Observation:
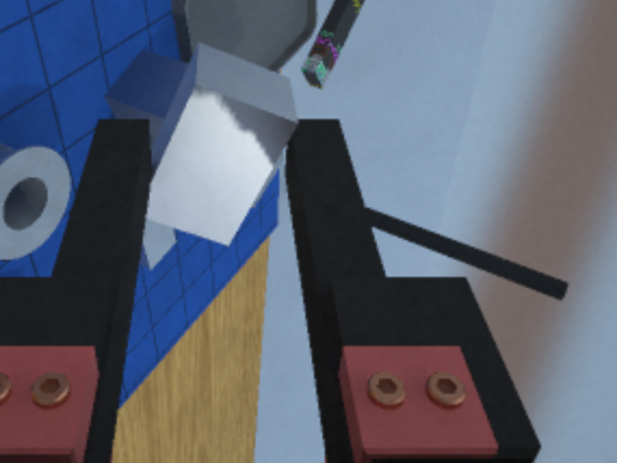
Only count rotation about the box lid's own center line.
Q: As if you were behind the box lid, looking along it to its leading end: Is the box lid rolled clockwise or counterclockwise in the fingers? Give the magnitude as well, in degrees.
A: clockwise, 23.1°

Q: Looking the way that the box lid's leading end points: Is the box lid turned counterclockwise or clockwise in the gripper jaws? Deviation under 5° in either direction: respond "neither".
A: clockwise
